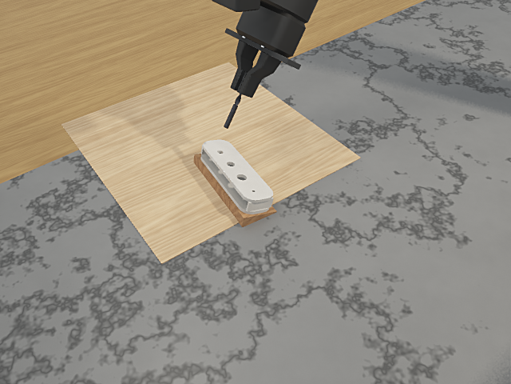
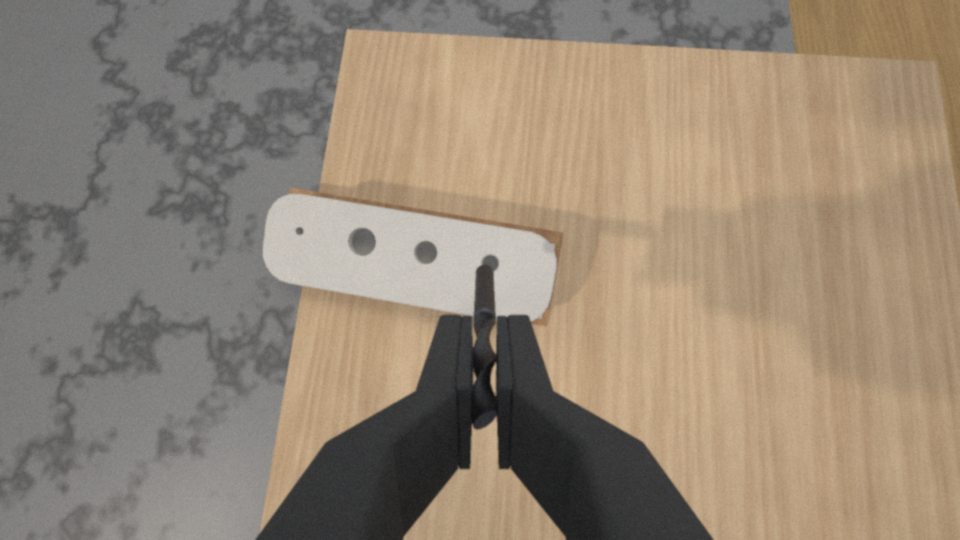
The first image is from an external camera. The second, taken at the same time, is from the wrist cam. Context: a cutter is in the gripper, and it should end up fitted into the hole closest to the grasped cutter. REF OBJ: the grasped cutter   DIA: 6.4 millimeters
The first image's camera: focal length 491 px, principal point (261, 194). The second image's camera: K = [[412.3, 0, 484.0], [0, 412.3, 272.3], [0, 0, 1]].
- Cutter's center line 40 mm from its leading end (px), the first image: (239, 98)
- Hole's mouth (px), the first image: (220, 151)
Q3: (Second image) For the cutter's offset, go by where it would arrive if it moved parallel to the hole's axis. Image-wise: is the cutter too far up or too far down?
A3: Too far down
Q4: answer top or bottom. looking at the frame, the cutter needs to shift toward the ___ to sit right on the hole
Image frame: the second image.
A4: top
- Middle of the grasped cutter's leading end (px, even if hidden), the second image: (484, 271)
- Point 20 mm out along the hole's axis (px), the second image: (487, 266)
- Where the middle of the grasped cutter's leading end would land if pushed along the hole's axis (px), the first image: (221, 151)
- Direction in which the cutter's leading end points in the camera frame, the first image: [-0.42, 0.86, 0.27]
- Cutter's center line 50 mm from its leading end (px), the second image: (484, 361)
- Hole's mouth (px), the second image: (490, 263)
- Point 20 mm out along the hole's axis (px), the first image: (223, 138)
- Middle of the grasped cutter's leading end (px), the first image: (225, 127)
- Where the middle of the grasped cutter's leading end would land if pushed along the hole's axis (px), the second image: (490, 265)
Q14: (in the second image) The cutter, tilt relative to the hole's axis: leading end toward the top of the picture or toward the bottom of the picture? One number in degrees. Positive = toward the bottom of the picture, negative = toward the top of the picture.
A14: -21
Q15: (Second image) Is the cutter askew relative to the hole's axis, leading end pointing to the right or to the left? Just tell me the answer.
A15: Left
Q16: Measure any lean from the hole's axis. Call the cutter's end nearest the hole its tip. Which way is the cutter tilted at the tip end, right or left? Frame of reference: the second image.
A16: Left
